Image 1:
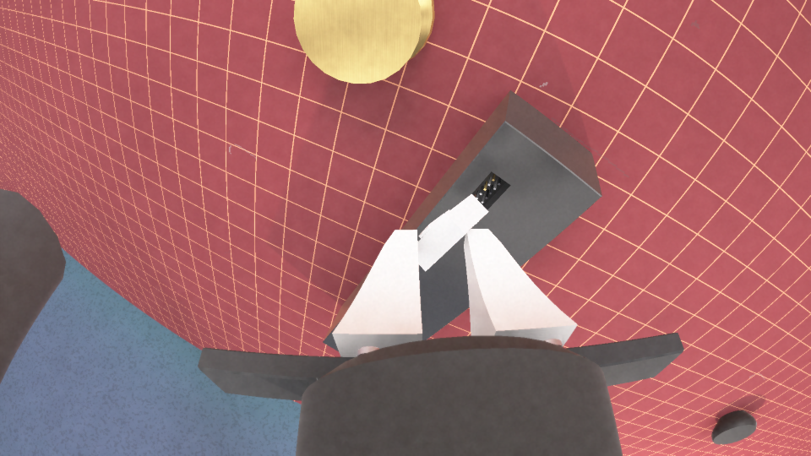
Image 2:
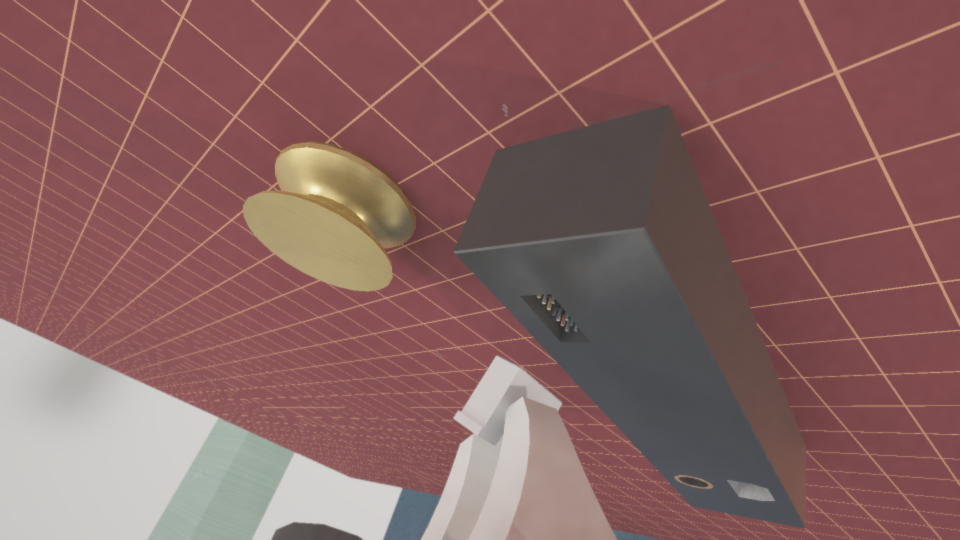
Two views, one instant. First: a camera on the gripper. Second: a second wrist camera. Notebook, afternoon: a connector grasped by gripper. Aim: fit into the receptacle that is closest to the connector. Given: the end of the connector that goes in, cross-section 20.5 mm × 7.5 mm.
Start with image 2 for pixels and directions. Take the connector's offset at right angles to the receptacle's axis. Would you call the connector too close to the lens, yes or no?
No
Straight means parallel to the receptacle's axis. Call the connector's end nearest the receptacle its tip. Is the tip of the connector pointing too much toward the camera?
Yes
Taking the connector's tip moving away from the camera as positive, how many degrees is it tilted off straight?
-14.4°
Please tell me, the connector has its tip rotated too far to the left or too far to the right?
Too far to the right.
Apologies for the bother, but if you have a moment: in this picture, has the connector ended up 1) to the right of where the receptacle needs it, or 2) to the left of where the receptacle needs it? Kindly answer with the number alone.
2
